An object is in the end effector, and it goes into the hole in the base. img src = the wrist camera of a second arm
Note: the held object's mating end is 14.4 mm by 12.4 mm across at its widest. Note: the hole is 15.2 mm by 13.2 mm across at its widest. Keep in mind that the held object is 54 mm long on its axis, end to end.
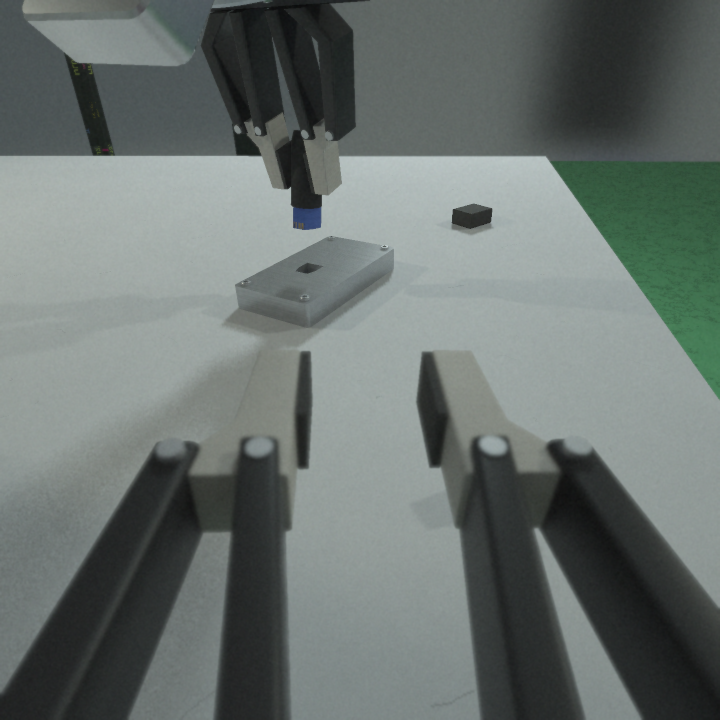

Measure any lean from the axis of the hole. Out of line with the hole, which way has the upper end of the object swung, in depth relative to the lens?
Away from the lens
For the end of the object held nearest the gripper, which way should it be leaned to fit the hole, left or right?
left
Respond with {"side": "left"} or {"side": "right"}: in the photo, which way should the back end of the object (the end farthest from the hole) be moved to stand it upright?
{"side": "left"}
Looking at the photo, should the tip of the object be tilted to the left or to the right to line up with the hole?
To the right.
